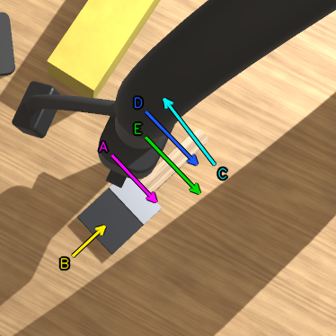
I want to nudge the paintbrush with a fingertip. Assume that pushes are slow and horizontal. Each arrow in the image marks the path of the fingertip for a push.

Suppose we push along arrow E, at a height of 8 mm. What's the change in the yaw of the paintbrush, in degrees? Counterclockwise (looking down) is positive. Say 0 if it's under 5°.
-36
